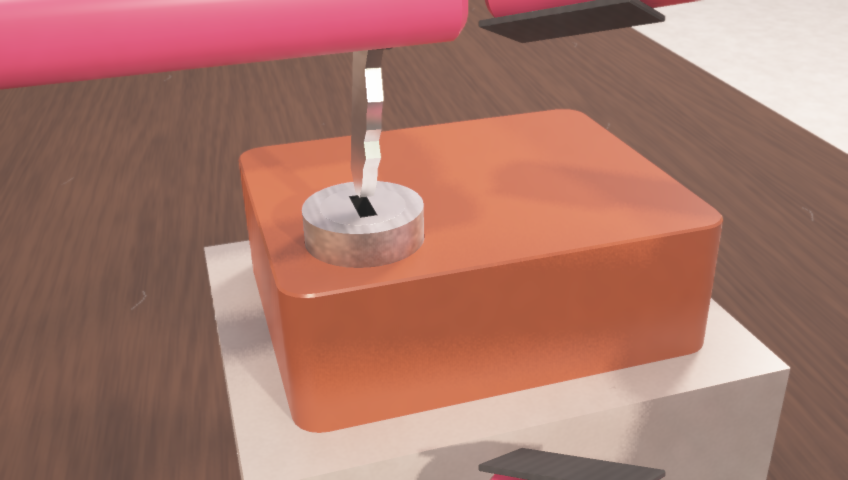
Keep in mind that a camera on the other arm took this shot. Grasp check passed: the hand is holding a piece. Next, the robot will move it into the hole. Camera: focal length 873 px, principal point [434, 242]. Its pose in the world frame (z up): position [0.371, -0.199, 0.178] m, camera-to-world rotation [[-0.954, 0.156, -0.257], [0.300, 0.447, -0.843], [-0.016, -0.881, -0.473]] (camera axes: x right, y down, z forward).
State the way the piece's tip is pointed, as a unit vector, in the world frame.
[0.09, 0.02, -1.00]
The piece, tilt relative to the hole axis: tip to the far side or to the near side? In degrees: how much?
near side, 2 degrees
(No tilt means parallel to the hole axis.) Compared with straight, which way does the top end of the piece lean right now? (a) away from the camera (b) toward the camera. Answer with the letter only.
a
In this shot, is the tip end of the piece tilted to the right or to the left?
It's tilted to the left.
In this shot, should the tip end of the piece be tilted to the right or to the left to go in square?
It should be tilted to the right.
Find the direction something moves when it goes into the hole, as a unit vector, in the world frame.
[0.00, 0.00, -1.00]
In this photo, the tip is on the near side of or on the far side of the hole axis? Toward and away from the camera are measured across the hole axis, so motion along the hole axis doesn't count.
near side
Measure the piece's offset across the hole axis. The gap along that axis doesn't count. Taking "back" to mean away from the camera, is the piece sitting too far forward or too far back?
too far forward
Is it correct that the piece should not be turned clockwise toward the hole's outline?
No
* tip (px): [364, 193]
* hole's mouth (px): [362, 205]
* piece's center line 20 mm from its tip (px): [367, 72]
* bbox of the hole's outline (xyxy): [348, 194, 377, 218]
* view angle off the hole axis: 64 degrees
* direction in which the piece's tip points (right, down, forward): [-0.06, 0.90, 0.43]
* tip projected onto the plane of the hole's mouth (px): [365, 207]
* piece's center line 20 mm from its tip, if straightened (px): [357, 73]
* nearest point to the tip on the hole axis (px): [362, 191]
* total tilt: 5 degrees
